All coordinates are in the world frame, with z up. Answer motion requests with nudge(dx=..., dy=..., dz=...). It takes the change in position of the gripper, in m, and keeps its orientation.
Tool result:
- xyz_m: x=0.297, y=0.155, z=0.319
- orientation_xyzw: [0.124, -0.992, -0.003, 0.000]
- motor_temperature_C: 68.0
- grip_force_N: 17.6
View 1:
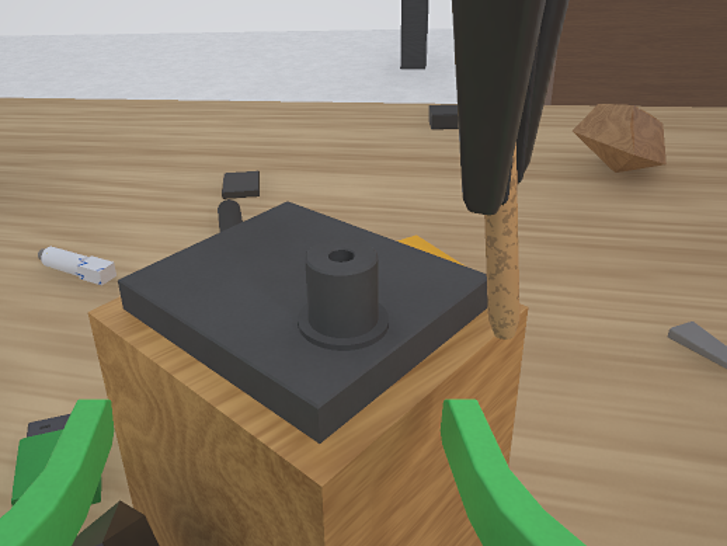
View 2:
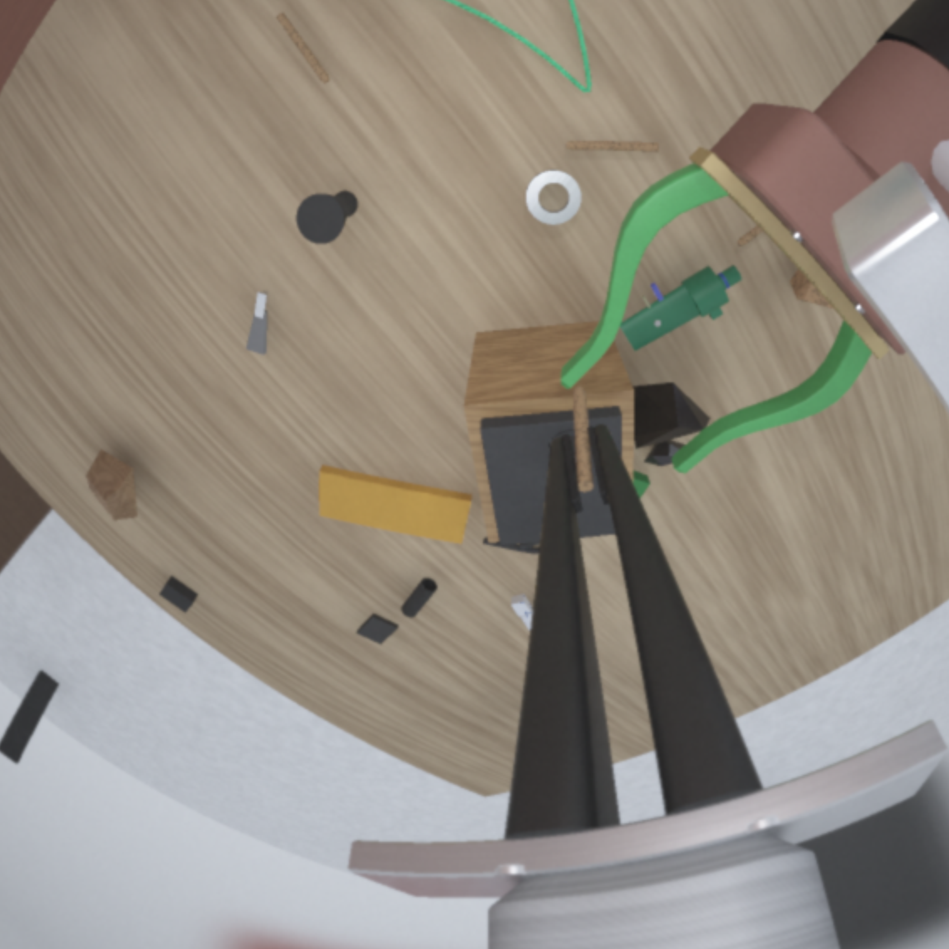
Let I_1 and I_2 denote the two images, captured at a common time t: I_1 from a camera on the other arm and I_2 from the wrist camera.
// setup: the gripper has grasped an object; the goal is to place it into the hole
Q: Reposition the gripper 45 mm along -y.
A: nudge(dx=0.000, dy=-0.045, dz=0.000)
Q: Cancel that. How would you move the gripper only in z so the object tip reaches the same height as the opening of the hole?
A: nudge(dx=0.000, dy=0.000, dz=0.000)
